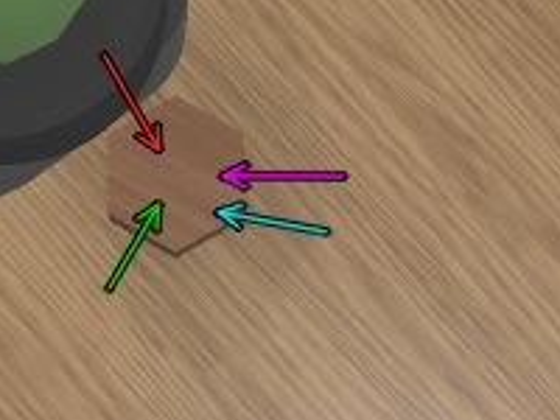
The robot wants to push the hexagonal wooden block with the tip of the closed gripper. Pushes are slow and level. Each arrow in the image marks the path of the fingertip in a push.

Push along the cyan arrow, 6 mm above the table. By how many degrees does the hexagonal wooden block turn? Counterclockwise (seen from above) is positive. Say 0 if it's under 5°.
-15

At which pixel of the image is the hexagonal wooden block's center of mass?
(175, 178)

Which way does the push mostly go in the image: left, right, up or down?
left
